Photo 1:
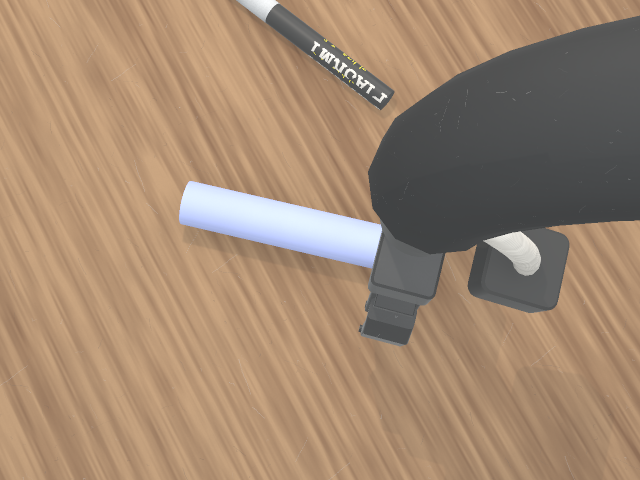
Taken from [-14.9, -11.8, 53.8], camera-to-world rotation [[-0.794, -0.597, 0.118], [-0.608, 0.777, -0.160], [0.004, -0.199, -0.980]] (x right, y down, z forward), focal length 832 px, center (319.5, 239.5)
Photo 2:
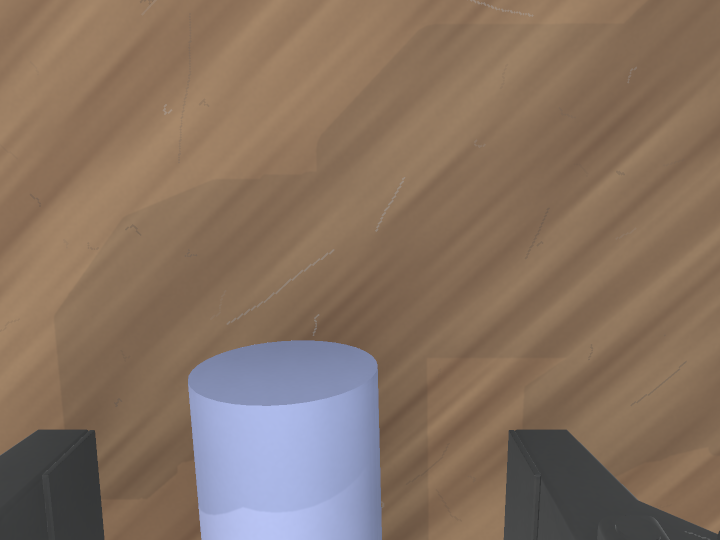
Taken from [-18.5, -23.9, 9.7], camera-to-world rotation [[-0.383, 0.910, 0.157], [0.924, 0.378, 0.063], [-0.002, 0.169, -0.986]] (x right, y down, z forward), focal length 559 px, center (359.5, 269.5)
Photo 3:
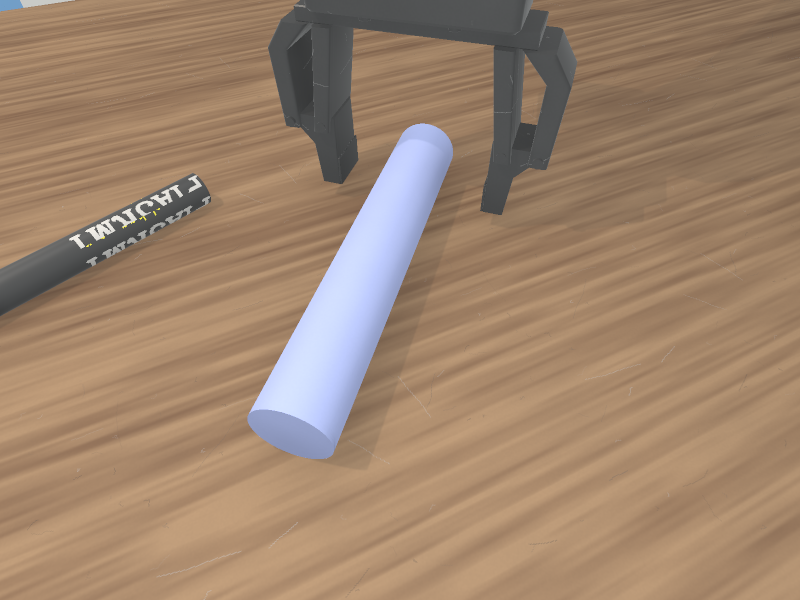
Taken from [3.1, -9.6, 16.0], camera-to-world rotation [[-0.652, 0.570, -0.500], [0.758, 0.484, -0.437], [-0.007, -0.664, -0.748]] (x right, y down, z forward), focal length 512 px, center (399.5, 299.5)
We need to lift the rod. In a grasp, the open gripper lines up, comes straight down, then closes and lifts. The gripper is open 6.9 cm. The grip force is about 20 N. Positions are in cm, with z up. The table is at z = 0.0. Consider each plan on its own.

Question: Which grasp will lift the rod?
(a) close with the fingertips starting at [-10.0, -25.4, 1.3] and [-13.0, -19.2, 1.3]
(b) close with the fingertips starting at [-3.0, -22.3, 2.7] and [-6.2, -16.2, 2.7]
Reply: (a)

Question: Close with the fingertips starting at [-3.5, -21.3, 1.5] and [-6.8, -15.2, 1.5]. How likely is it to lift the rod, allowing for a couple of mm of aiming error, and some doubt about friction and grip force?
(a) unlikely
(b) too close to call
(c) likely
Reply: c

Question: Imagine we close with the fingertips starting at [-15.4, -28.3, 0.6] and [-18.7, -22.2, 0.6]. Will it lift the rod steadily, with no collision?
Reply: No

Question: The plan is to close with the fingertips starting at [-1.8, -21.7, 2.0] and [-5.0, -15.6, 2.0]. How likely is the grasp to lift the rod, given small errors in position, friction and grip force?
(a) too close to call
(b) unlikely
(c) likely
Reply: a

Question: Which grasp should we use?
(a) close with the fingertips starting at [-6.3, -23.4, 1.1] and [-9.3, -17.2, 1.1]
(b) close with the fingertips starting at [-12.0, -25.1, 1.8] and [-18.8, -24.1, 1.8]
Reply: (a)

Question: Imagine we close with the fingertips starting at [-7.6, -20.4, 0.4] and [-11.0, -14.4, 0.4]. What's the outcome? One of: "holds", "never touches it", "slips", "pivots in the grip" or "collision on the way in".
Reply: collision on the way in

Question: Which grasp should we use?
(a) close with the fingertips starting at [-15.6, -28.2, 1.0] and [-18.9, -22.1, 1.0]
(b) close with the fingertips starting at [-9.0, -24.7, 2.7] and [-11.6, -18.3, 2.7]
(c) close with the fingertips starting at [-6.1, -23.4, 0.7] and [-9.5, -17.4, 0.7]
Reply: (c)
